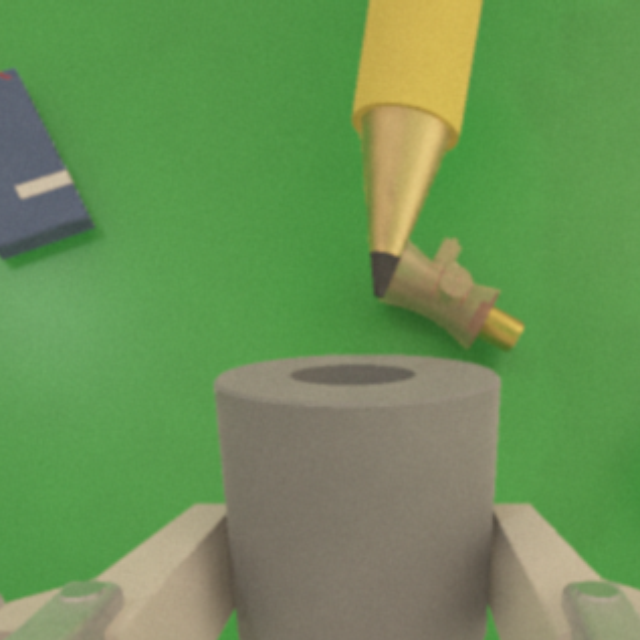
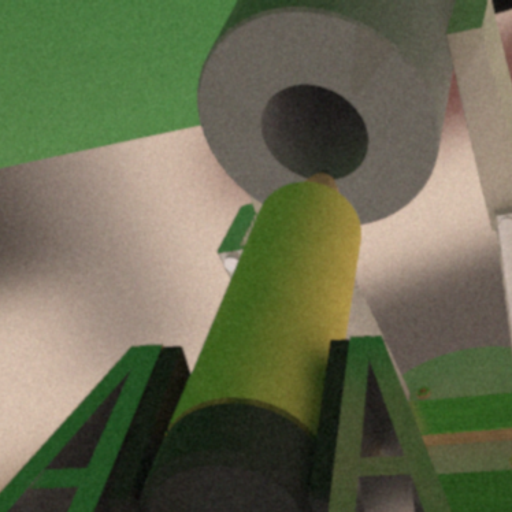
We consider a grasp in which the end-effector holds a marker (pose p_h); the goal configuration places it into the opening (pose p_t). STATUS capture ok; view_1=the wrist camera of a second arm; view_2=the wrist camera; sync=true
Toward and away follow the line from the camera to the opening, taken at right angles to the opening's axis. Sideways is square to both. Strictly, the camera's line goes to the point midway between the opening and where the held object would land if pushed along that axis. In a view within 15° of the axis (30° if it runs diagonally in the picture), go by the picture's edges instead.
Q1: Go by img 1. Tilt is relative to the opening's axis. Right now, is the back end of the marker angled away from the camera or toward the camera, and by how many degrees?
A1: Away from the camera, 12 degrees

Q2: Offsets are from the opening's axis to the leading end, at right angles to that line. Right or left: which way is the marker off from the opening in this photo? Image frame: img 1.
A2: It's off to the right.

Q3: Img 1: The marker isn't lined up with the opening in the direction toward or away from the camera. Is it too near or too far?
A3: Too near

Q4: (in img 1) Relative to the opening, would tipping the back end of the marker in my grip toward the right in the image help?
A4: No
